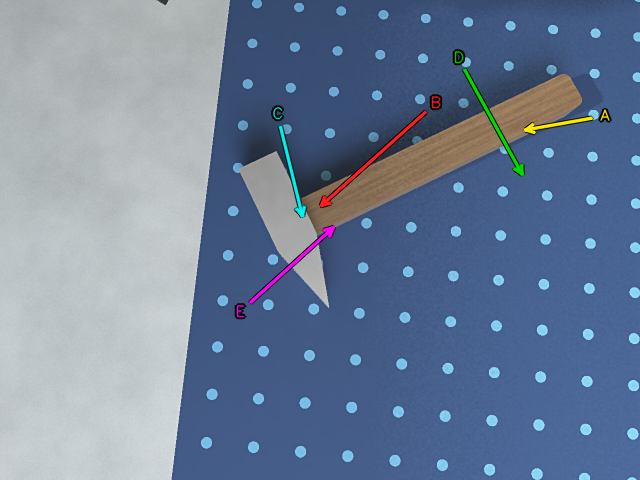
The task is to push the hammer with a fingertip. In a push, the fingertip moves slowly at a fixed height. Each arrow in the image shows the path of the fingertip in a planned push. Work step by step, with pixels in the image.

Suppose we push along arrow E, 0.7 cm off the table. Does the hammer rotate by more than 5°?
Center of mass: (304, 213)
Path: (250, 302) to (332, 227)
Looking along the push, its line passes 1.7 cm right of the center of mass.
Pushing on the right turns it counterclockwise.
Answer: Yes.
